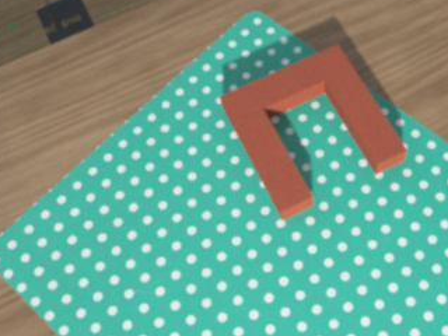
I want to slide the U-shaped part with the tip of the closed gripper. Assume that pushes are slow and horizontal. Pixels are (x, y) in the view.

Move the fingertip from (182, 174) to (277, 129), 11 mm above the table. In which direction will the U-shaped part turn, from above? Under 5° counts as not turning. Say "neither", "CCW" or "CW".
neither
